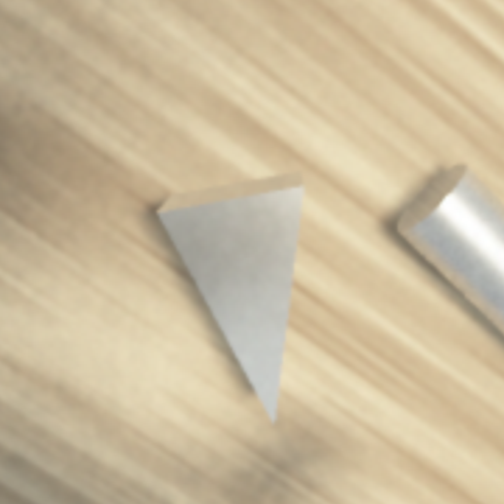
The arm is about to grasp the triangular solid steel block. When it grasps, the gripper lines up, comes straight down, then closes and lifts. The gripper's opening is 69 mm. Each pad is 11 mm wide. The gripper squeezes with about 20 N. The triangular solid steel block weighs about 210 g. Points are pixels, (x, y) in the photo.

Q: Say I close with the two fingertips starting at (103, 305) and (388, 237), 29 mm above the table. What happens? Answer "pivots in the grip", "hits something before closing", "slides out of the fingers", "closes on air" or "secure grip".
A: closes on air
